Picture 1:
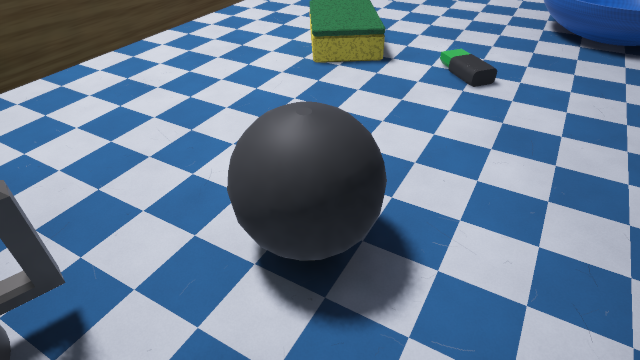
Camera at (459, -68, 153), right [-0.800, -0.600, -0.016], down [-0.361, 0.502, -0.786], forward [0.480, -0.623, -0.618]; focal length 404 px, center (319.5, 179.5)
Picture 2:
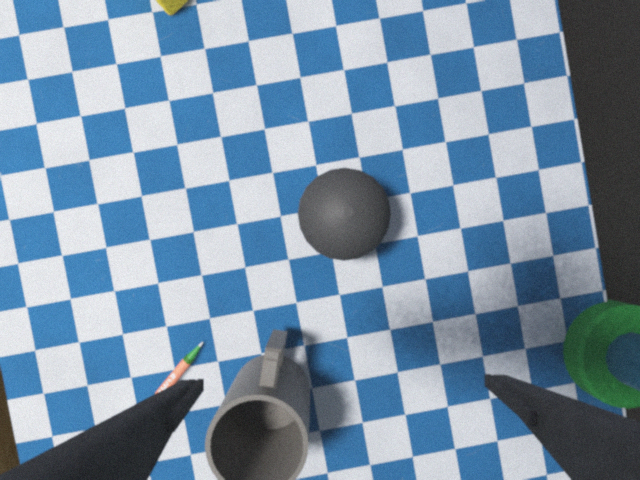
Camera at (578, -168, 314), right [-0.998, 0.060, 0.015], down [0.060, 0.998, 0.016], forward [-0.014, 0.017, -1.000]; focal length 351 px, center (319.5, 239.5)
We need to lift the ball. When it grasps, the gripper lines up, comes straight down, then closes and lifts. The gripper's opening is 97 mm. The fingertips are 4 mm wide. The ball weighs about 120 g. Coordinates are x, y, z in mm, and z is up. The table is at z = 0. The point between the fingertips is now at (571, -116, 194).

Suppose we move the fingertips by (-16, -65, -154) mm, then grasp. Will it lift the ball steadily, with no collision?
Yes.

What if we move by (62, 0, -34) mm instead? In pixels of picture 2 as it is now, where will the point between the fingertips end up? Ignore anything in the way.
(198, 358)
